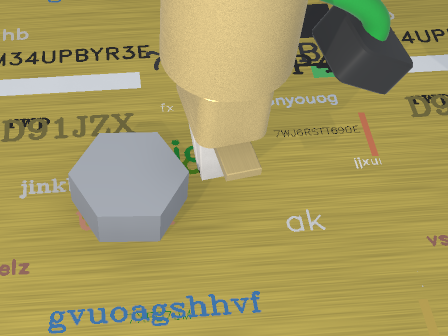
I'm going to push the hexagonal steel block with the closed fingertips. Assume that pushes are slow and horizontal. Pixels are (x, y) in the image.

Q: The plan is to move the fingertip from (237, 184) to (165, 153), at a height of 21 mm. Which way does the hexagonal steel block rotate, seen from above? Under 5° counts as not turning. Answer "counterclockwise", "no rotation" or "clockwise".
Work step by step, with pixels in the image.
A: In the image, it goes mostly left.
The center of mass is at (129, 186). Projected to the push's height, it's at (128, 178).
The push's line passes above the center of mass.
Pushing left, above the center of mass, turns it counterclockwise.
Answer: counterclockwise
